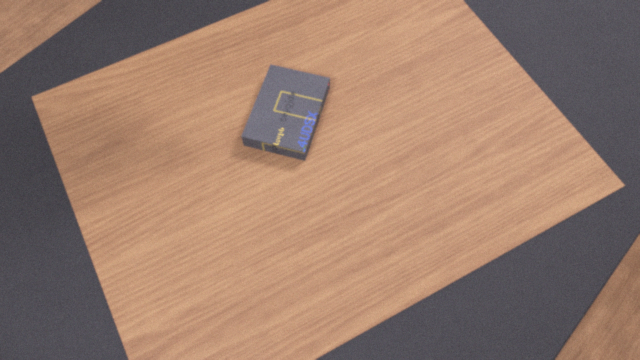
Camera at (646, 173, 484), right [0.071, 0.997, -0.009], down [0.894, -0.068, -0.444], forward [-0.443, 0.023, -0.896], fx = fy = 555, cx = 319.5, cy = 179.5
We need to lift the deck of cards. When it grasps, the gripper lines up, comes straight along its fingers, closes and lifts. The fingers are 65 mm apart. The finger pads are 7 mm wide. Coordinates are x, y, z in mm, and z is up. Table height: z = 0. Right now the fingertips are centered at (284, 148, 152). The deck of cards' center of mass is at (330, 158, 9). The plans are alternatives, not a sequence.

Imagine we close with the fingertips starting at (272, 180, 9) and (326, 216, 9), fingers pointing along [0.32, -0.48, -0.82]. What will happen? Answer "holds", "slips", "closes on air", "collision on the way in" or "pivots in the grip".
slips

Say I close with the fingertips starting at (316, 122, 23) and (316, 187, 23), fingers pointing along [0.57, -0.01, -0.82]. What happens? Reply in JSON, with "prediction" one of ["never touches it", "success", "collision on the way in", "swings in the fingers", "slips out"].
{"prediction": "never touches it"}

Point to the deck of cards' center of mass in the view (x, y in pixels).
(287, 111)
